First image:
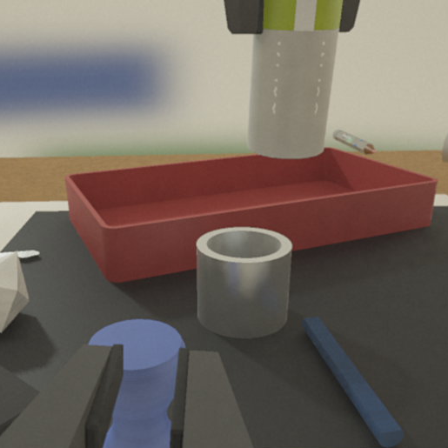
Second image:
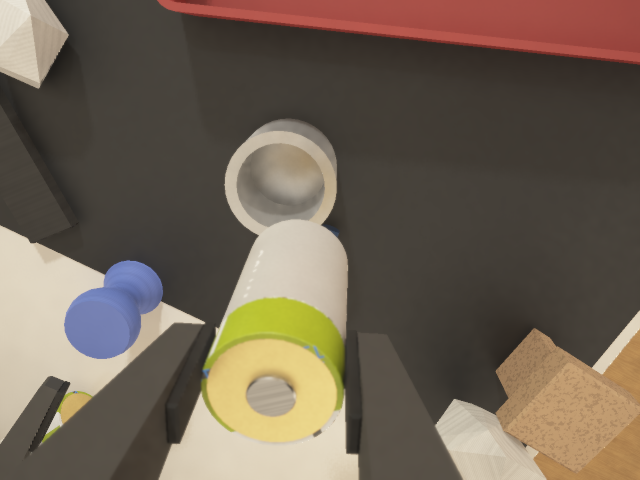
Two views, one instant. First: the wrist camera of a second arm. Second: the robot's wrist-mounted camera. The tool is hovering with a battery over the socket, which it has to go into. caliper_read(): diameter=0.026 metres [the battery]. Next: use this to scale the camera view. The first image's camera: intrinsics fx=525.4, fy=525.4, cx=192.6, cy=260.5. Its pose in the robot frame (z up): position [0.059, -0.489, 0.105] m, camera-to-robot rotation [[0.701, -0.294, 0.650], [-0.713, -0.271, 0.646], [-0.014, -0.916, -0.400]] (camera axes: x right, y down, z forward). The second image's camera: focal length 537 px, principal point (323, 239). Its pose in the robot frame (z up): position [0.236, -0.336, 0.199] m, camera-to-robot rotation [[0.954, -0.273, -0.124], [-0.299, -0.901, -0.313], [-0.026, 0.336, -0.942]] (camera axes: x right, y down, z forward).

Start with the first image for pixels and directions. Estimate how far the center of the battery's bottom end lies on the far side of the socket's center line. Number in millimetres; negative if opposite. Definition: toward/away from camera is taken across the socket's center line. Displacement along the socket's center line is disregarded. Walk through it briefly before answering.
The first image: tip at (284, 147), socket at (243, 243)
The second image: tip at (298, 264), socket at (280, 187)
Let g be the gap along the axis, d the offset away from the first image's camera, and s the offset to the right in the first image
s ≈ 13.3 mm
In the first image it looks 33.2 mm out along the axis: 0.93 g + 0.37 d - 0.01 s = 33.2
In the second image it looks 16.8 mm out along the axis: 0.26 g - 0.94 d + 0.21 s = 16.8
Solving: g = 37.6 mm, d = -4.5 mm
Answer: -4.5

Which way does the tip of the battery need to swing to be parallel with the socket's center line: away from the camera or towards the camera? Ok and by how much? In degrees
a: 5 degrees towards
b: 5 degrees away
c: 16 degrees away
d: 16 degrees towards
a

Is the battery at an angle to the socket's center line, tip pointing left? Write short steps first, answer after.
Tip at (284, 147)
30 mm back along its center line: (293, 54)
If it were straight, that would be at (290, 54)
The difference has a component of 3.0 px right
At about 3.19 px/mm, that's 3.0 / 3.19 = 0.9 mm
Its tail end leans asin(0.9 / 30) = 2° that way, so its tip points left
Answer: Yes
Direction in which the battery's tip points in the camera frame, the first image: [0.00, 0.87, 0.49]
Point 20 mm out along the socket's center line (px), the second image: (273, 204)
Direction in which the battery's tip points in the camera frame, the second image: [0.05, -0.42, 0.91]
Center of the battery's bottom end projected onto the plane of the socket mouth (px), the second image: (306, 220)
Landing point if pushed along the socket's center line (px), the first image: (279, 249)

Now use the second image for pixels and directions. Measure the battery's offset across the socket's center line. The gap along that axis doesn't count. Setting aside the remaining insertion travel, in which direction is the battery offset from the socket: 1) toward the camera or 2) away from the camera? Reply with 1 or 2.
2

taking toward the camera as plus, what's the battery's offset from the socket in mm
-8.5 mm
